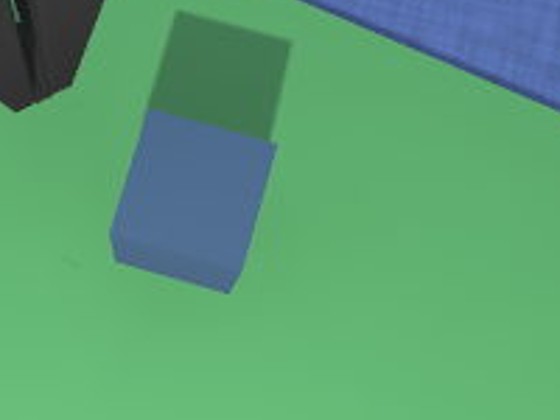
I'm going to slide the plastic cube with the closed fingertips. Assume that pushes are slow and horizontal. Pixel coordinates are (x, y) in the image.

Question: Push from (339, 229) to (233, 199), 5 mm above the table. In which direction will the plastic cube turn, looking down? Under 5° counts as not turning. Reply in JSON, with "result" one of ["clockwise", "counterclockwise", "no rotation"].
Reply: {"result": "counterclockwise"}
